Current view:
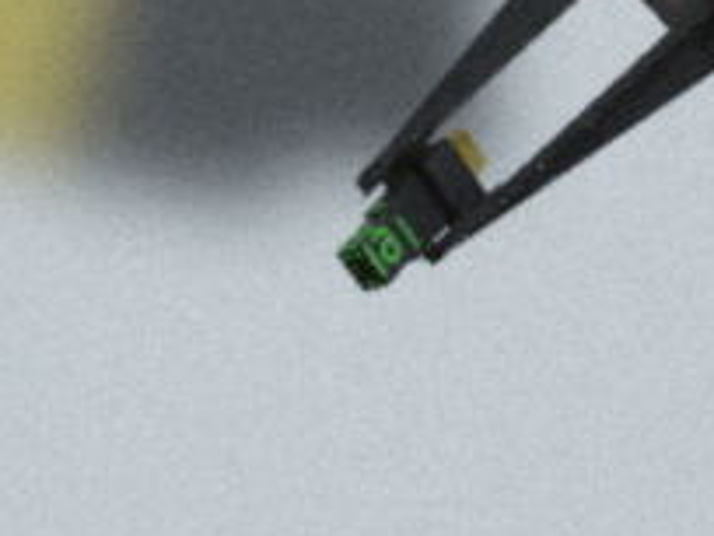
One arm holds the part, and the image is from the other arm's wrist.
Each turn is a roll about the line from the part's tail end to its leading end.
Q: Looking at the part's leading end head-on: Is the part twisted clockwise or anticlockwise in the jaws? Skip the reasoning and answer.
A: clockwise
